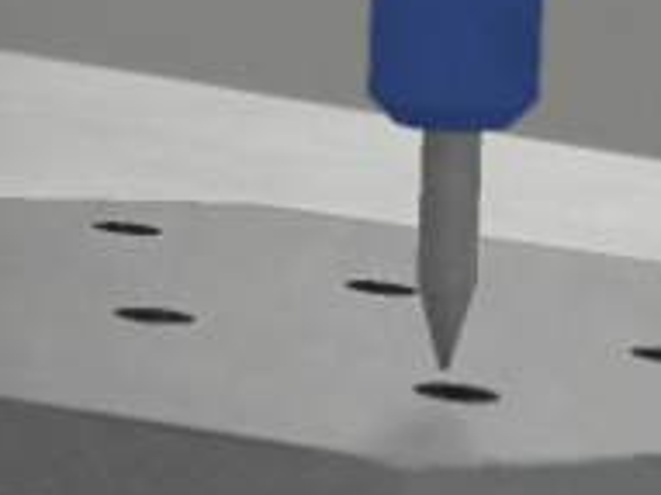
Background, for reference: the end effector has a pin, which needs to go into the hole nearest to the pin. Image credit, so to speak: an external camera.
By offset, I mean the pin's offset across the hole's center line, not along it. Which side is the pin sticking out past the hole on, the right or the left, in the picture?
left
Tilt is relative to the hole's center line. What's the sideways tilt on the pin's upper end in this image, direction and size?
Left, 4°
